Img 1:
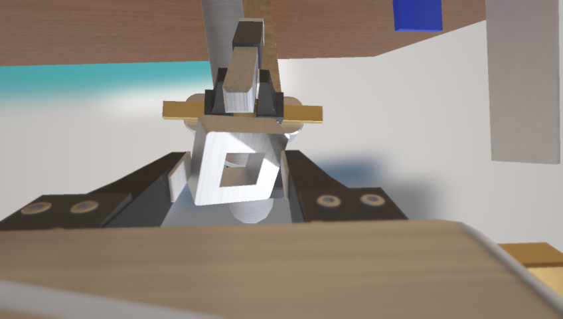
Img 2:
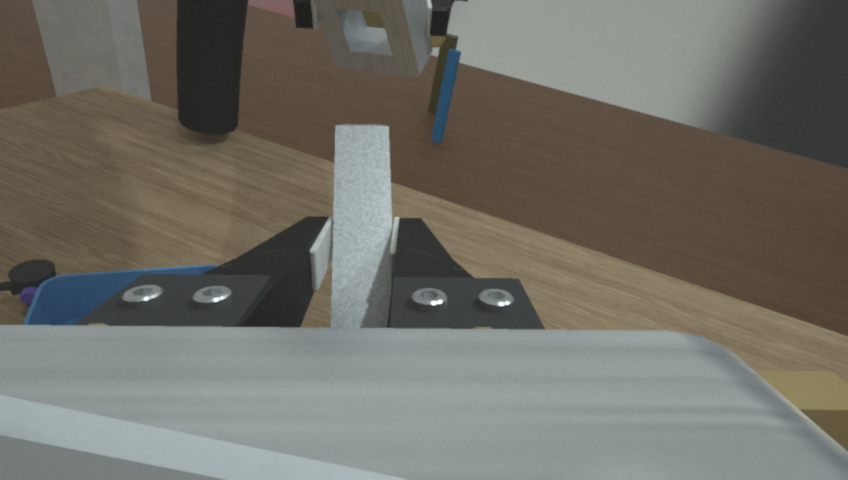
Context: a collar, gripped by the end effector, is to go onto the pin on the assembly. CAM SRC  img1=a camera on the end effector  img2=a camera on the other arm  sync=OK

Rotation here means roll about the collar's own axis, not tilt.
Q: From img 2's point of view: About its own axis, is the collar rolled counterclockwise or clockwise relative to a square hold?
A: Counterclockwise
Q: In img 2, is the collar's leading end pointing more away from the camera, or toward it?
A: Toward
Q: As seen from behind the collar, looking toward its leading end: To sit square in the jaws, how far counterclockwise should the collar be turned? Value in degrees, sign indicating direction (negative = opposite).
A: 16.5
